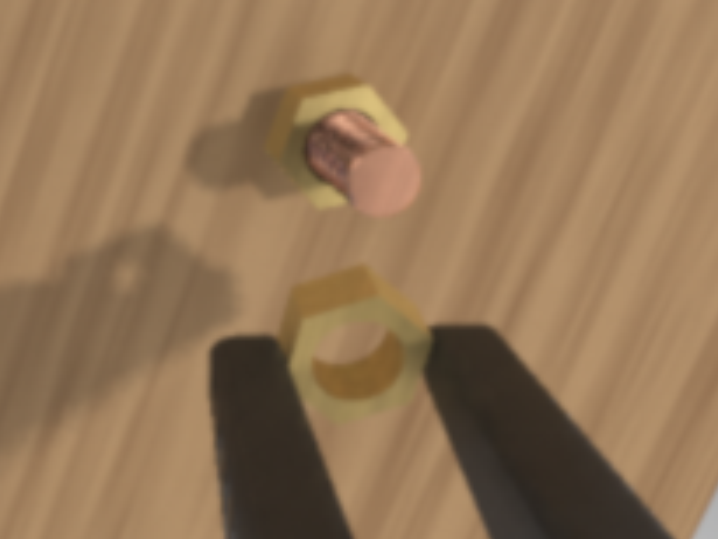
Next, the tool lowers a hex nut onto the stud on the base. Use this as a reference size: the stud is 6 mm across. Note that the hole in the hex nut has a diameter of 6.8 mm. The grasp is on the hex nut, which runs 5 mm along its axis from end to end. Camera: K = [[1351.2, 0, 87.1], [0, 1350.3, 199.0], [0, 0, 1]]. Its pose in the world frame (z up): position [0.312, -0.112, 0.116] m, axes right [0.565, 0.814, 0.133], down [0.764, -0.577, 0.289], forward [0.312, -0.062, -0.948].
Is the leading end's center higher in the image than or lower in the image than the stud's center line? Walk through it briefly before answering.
Leading end at (343, 325), stud at (385, 181)
Gap along the axis ≈ 2.9 mm
Pushed straight on, it lands at (331, 311)
Its miss has a component of 127.7 px toward the bottom of the picture
Scale that way ≈ 12.41 px/mm
Offset = 127.7 / 12.41 = 10.3 mm
So: Lower

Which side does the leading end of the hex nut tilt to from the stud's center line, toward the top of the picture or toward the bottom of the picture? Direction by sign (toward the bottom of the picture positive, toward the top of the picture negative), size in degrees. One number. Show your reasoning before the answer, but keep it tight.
Leading end at (343, 325)
10 mm back along its center line: (373, 400)
If it were straight, that would be at (389, 380)
The difference has a component of 19.6 px toward the bottom of the picture
At about 13.41 px/mm, that's 19.6 / 13.41 = 1.5 mm
Its tail end leans asin(1.5 / 10) = 9° that way, so its leading end points toward the top of the picture
So: -9

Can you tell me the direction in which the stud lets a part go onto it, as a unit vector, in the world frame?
[0.00, 0.00, -1.00]

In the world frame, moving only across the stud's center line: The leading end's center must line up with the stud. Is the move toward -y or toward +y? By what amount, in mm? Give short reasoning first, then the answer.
Move to the right ≈ 3.6 mm, along [0.57, 0.82, 0.00]
Move toward the bottom of the picture ≈ -10.3 mm, along [0.82, -0.57, 0.00]
y: 3.6 × 0.82 + -10.3 × -0.57 = 8.8 mm
So: +y, 8.8 mm

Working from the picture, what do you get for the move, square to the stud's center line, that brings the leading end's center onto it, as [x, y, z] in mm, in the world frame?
[-6.4, 8.8, 0.0]

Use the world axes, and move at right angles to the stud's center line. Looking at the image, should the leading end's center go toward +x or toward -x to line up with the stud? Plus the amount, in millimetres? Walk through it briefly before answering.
Move to the right ≈ 3.6 mm, along [0.57, 0.82, 0.00]
Move toward the bottom of the picture ≈ -10.3 mm, along [0.82, -0.57, 0.00]
x: 3.6 × 0.57 + -10.3 × 0.82 = -6.4 mm
So: -x, 6.4 mm

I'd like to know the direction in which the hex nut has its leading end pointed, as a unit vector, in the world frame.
[-0.07, 0.16, -0.98]
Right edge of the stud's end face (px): (422, 180)
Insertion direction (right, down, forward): [-0.13, -0.29, 0.95]
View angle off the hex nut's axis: 33 deg
